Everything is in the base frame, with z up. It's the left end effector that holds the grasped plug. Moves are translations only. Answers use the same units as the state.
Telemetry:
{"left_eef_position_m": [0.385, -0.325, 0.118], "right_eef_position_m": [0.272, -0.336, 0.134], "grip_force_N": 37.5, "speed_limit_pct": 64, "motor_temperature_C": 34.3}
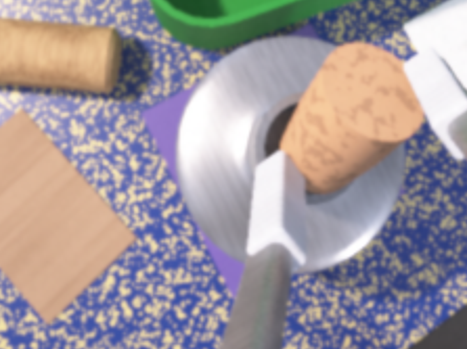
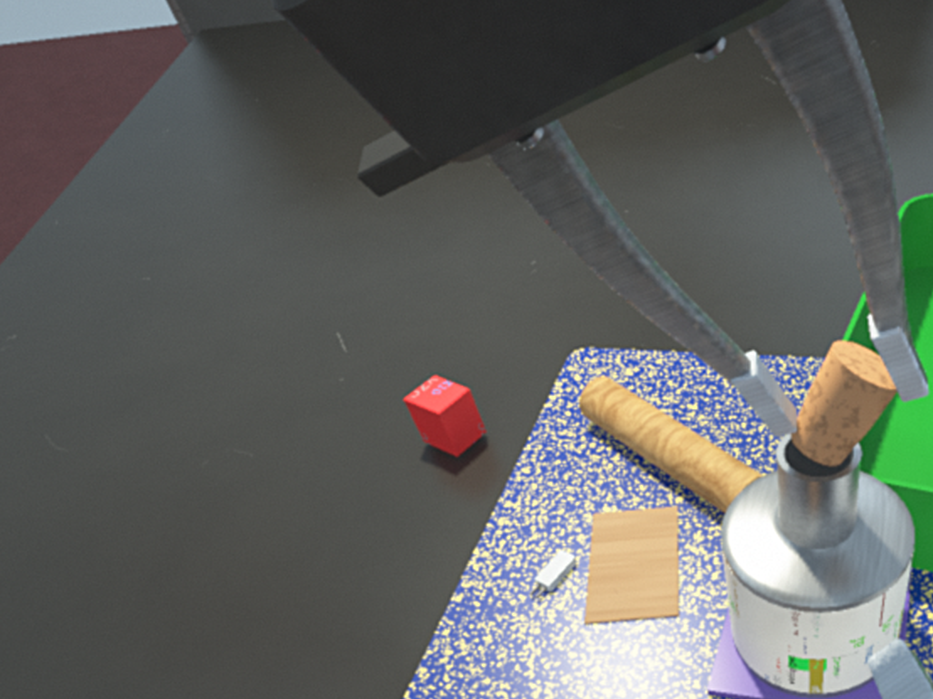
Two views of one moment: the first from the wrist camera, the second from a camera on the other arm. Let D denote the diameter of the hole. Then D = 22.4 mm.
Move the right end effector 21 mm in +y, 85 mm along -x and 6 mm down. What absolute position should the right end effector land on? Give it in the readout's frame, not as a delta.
[0.187, -0.315, 0.128]
